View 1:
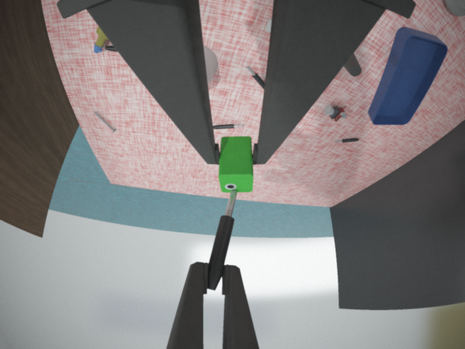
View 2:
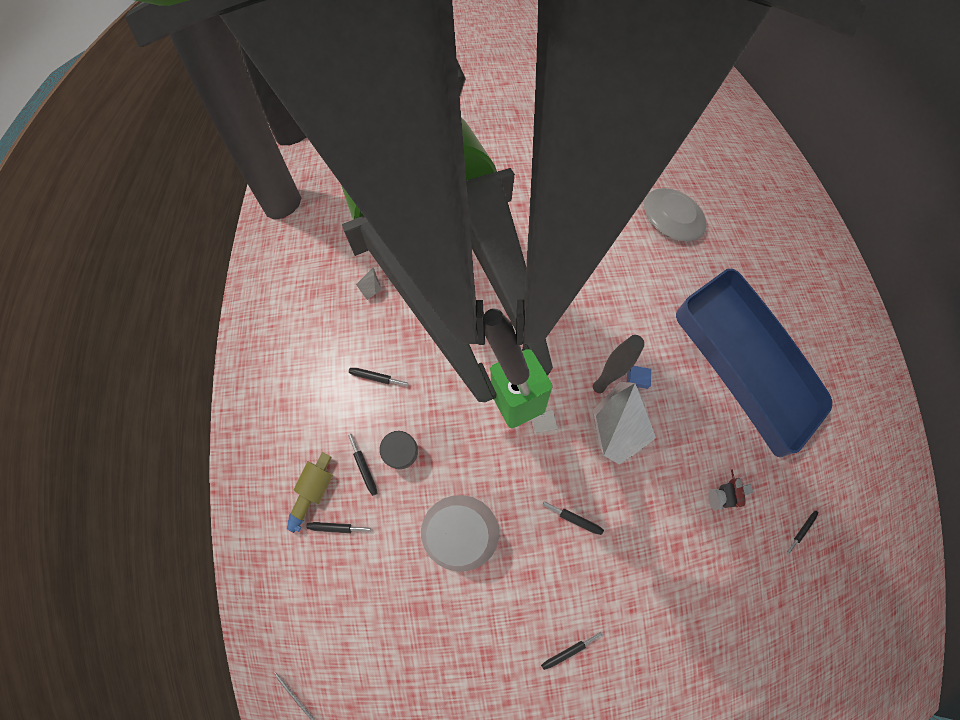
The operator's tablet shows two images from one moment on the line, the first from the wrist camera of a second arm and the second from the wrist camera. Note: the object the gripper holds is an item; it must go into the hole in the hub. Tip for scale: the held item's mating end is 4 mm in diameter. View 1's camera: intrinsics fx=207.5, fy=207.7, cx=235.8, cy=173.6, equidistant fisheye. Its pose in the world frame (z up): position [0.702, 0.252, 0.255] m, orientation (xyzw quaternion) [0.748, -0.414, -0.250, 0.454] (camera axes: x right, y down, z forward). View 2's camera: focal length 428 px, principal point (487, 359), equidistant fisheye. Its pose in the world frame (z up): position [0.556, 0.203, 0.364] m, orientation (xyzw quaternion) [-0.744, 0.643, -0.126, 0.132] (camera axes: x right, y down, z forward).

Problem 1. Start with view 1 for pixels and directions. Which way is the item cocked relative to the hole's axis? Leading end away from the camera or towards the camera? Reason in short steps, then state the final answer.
If it were straight, the item would be seen about 62° from end-on
It's seen about 59° from end-on
Its back end leans 62 - 59 = 3° towards the camera, so its leading end points away from the camera
=> Away
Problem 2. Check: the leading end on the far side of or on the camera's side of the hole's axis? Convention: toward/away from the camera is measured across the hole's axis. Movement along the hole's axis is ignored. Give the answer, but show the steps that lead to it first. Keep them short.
View 1: leading end at (234, 191), hole at (230, 186)
View 2: leading end at (525, 391), hole at (516, 386)
Let g be the gap along the axis, d the offset away from view 1's camera, and s the offset to the right in view 1
s ≈ 2.1 mm
In view 1 it looks 2.9 mm out along the axis: 0.87 g + 0.5 d = 2.9
In view 2 it looks -1.8 mm out along the axis: 0.38 g - 0.81 d + 0.44 s = -1.8
Solving: g = 1.1 mm, d = 3.9 mm
=> Far side
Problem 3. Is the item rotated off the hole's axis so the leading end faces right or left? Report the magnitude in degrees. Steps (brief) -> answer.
Leading end at (234, 191)
50 mm back along its center line: (213, 274)
If it were straight, that would be at (233, 277)
The difference has a component of 19.4 px left
At about 2.01 px/mm, that's 19.4 / 2.01 = 9.7 mm
Its back end leans asin(9.7 / 50) = 11° that way, so its leading end points right
=> Right, 11°
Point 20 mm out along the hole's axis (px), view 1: (230, 218)
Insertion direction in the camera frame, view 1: [0.01, -0.84, 0.55]
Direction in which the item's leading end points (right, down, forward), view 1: [0.20, -0.78, 0.59]
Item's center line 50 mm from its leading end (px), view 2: (498, 330)
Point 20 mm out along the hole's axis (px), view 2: (518, 364)
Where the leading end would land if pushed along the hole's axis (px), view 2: (525, 392)
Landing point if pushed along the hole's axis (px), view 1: (234, 189)
